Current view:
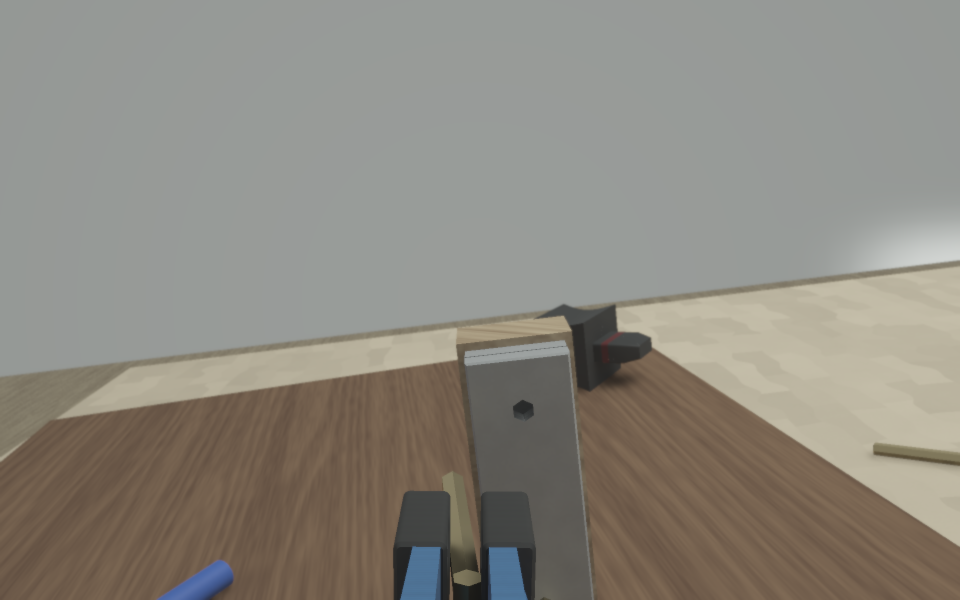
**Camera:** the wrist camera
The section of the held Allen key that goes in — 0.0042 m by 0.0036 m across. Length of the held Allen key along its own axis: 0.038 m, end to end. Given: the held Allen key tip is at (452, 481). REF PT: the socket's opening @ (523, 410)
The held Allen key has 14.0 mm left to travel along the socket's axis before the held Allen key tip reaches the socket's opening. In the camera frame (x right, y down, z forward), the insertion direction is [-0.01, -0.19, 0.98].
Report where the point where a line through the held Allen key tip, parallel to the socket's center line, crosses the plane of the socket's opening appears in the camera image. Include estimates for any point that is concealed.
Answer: (454, 452)
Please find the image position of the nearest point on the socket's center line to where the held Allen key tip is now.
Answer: (528, 436)
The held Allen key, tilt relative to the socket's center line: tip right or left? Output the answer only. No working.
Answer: left
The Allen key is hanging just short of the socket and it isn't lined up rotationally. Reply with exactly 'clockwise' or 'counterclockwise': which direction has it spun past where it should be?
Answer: clockwise
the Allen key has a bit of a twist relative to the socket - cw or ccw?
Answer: cw
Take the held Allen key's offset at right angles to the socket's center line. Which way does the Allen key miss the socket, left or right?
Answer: left
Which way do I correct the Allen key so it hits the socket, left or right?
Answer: right
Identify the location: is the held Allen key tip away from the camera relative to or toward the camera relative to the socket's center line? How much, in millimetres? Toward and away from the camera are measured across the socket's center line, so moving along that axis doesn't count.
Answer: away, 7.7 mm
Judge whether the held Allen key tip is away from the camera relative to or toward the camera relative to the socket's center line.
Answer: away
